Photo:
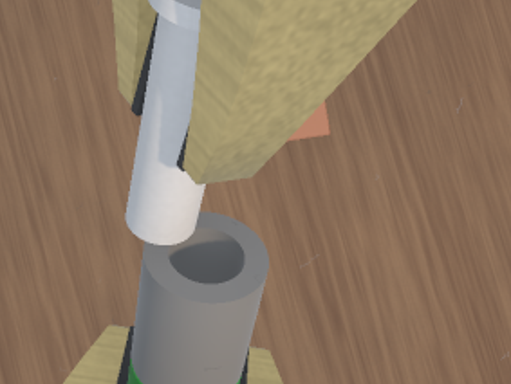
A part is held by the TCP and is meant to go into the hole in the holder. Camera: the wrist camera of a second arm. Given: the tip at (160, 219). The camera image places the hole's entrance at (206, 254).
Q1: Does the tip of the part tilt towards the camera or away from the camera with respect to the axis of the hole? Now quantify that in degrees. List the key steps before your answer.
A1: Tip at (160, 219)
20 mm back along its center line: (192, 63)
If it were straight, that would be at (181, 60)
The difference has a component of 1.3 px towards the camera
At about 6.11 px/mm, that's 1.3 / 6.11 = 0.2 mm
Its tail end leans asin(0.2 / 20) = 1° that way, so its tip points away from the camera
Answer: away, 1°
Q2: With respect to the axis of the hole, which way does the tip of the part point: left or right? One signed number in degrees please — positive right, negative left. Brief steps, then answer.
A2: Tip at (160, 219)
20 mm back along its center line: (192, 63)
If it were straight, that would be at (181, 60)
The difference has a component of 10.9 px right
At about 11.14 px/mm, that's 10.9 / 11.14 = 1.0 mm
Its tail end leans asin(1.0 / 20) = 3° that way, so its tip points left
Answer: -3
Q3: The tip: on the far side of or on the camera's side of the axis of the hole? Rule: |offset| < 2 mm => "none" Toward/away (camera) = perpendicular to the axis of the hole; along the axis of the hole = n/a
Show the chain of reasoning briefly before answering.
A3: Tip at (160, 219), hole at (206, 254)
Gap along the axis ≈ 0.3 mm
Pushed straight in, it lands at (160, 221)
Its miss has a component of 25.8 px away from the camera
Scale that way ≈ 6.79 px/mm
Offset = 25.8 / 6.79 = 3.8 mm
Answer: far side
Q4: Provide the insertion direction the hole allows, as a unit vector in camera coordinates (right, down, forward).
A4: [-0.16, 0.75, 0.64]
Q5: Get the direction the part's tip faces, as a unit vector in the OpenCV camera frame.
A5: [-0.20, 0.74, 0.64]
